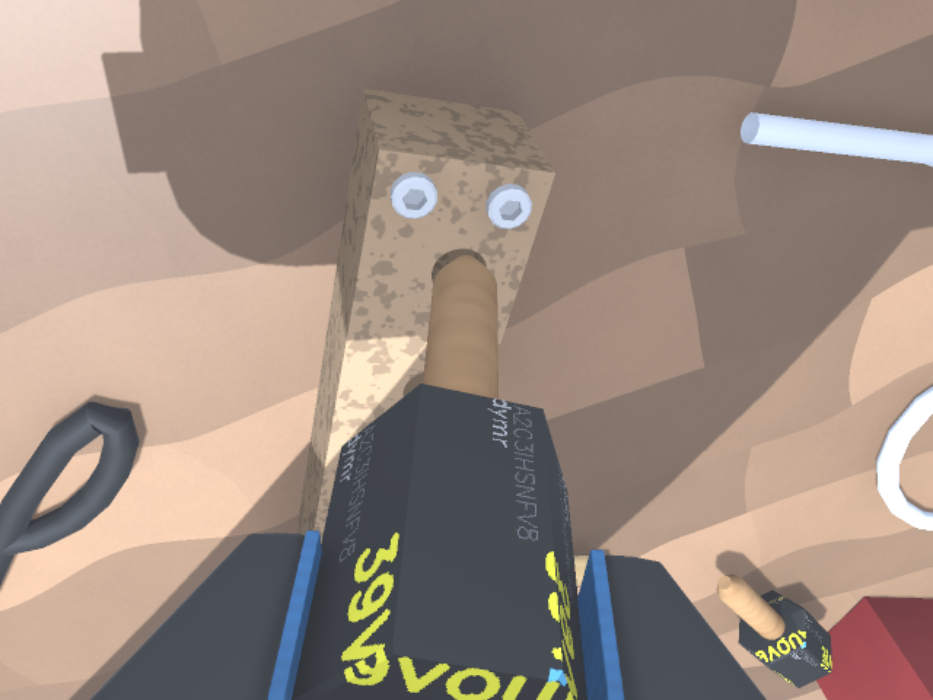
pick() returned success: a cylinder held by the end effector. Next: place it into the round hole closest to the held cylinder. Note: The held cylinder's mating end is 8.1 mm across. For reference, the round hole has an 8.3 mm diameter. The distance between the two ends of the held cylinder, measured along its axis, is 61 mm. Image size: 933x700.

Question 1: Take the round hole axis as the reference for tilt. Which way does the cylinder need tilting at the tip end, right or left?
Left

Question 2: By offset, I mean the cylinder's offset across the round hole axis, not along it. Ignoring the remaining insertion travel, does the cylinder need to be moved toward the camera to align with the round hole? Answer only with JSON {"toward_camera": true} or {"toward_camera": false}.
{"toward_camera": false}

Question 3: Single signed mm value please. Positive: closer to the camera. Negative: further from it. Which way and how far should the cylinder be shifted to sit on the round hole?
-7.9

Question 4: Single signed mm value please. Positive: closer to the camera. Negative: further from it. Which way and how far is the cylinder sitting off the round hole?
7.9

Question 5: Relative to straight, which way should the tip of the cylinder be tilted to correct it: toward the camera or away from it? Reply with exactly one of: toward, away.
toward

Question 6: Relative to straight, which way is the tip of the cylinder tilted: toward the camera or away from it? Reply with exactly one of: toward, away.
away
